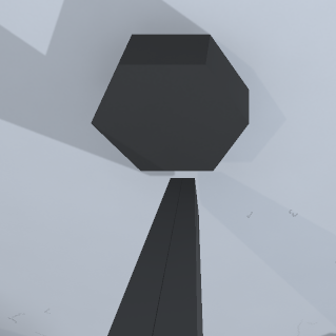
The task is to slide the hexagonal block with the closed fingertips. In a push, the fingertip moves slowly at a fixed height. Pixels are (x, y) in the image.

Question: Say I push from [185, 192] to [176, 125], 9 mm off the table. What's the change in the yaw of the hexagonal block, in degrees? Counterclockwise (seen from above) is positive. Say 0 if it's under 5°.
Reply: 0

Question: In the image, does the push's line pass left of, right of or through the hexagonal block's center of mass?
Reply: Through it

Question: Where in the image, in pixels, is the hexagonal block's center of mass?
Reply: [174, 105]

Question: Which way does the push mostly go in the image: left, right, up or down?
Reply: up
